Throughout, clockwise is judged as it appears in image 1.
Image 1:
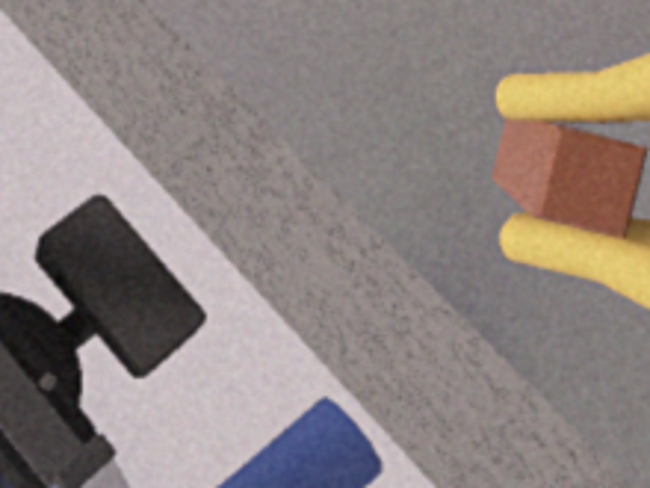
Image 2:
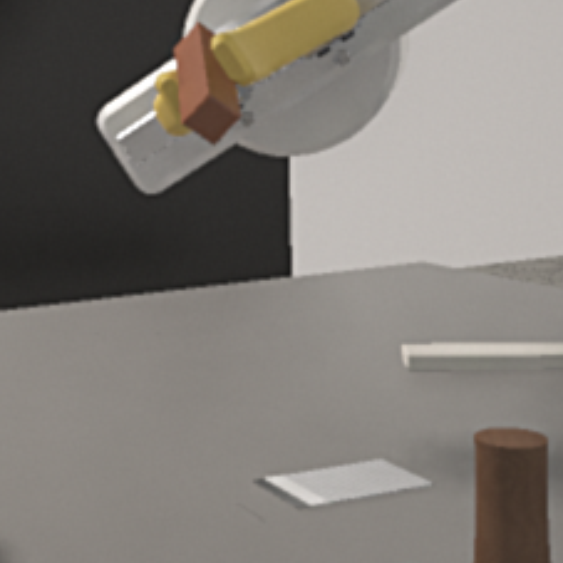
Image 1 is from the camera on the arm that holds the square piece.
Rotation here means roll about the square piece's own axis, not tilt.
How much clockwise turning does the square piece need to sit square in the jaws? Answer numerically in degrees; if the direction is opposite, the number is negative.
-15

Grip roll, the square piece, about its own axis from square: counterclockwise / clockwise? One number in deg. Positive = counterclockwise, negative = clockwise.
-15
